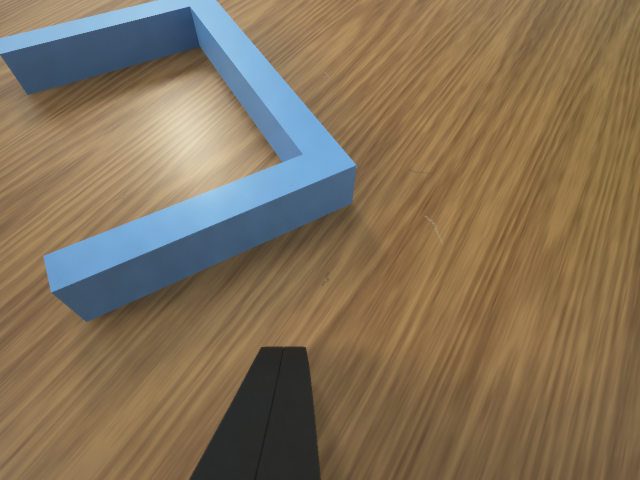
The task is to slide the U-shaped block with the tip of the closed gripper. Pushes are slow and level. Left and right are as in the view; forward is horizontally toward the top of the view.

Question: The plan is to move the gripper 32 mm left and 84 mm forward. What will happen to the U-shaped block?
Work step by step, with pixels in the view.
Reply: The push goes from (283, 351) to (217, 157).
In the view, it goes mostly up.
The center of mass is at (197, 103). Projected to the push's height, it's at (200, 112).
The push's line passes through the center of mass.
Pushing up, through the center of mass, slides it with almost no turn.
Answer: It slides along with almost no turn.

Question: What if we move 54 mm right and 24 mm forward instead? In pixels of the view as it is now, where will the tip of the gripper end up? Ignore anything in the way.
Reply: (444, 282)
